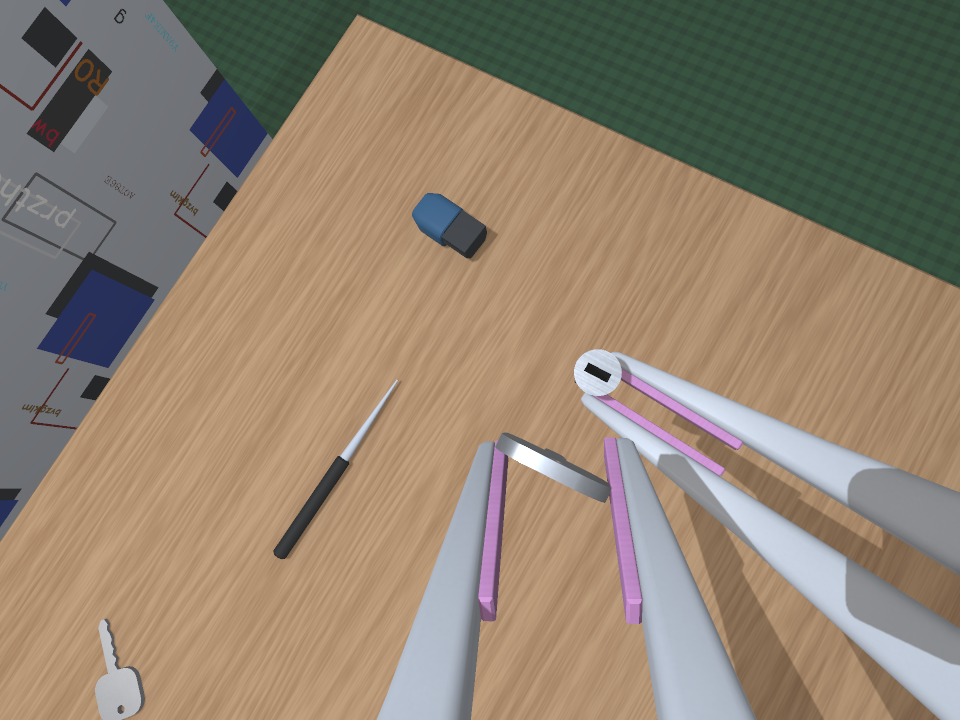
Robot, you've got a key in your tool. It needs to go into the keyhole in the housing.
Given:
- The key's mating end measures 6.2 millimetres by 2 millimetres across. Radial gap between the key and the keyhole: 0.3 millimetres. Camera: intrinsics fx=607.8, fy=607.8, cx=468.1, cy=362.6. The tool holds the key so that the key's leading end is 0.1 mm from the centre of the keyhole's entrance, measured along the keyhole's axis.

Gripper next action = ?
Turn the key 2.6° clockwise, as seen from its back end. Move the key 11.2 mm right and 21.6 mm up in the image. Then push it straight in.
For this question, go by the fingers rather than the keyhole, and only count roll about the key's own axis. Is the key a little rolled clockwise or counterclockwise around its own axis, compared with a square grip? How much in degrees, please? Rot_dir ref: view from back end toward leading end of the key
27.9° clockwise
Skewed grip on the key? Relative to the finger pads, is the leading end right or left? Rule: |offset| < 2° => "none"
none
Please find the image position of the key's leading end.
(555, 456)
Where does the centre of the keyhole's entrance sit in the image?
(597, 372)
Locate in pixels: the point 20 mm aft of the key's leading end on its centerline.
(554, 460)
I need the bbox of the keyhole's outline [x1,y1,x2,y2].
[583, 362, 611, 382]
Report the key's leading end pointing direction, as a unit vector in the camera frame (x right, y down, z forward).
[0.15, 0.10, 0.98]
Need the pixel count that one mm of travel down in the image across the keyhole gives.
3.8
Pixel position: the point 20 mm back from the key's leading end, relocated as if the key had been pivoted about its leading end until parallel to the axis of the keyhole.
(554, 460)
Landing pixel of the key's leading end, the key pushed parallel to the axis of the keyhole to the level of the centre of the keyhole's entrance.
(555, 456)
